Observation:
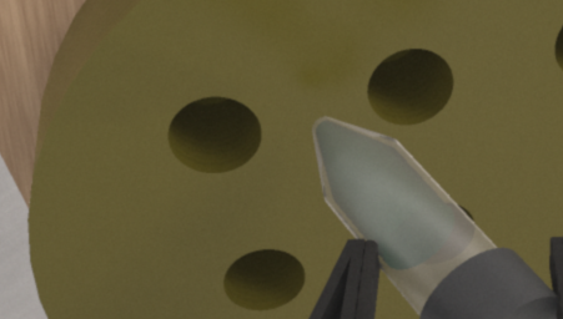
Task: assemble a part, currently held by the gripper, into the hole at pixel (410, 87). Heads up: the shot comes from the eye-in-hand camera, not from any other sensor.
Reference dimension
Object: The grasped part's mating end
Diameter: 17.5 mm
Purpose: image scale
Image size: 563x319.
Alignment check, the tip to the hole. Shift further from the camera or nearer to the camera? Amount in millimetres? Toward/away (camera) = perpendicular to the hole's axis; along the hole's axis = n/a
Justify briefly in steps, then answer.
Tip at (321, 125), hole at (410, 87)
Gap along the axis ≈ 9.4 mm
Pushed straight in, it lands at (314, 101)
Its miss has a component of 19.6 px nearer to the camera
Scale that way ≈ 4.19 px/mm
Offset = 19.6 / 4.19 = 4.7 mm
Answer: further, 4.7 mm
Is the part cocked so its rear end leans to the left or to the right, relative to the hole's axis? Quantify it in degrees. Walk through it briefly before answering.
Tip at (321, 125)
50 mm back along its center line: (471, 296)
If it were straight, that would be at (371, 296)
The difference has a component of 92.7 px to the right
At about 6.2 px/mm, that's 92.7 / 6.2 = 15.0 mm
Its rear end leans asin(15.0 / 50) = 17° that way, so its tip points to the left
Answer: right, 17°
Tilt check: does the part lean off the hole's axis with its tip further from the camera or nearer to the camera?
nearer
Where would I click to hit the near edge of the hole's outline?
(399, 51)
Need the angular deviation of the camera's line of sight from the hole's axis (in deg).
33°
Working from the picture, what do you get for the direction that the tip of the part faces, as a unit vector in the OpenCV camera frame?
[-0.59, -0.61, 0.53]
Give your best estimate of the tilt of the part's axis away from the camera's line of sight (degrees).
49°
